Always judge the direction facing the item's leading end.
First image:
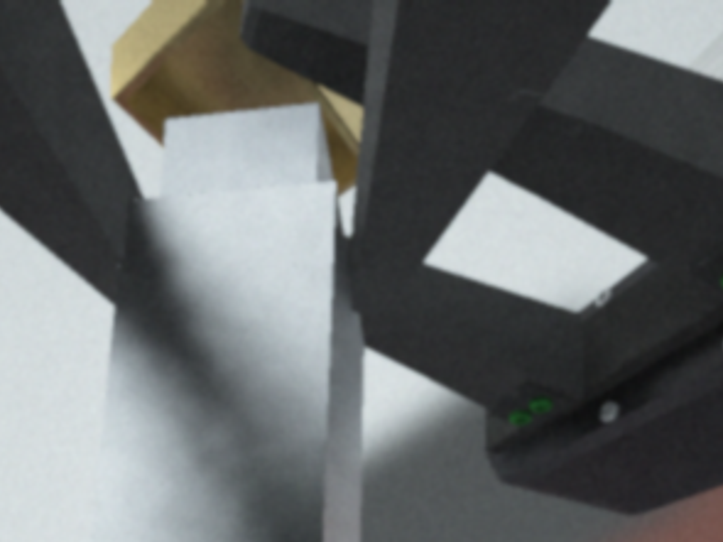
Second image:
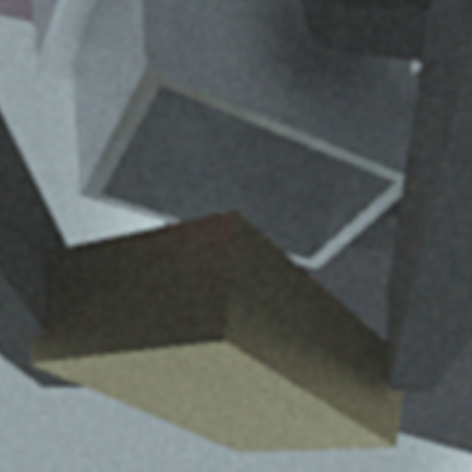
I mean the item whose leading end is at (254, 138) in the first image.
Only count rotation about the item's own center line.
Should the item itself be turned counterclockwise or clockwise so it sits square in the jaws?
counterclockwise
